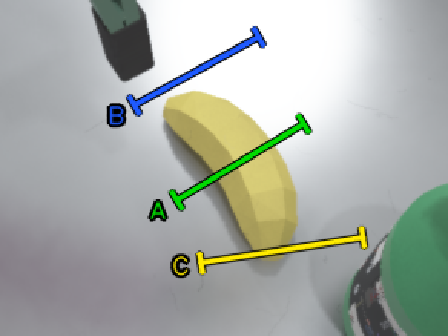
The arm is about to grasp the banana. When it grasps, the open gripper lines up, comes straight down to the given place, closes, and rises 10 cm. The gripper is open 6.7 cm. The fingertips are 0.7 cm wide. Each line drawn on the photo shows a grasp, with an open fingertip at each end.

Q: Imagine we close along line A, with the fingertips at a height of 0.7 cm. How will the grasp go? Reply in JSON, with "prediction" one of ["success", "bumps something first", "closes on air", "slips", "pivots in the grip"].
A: {"prediction": "success"}
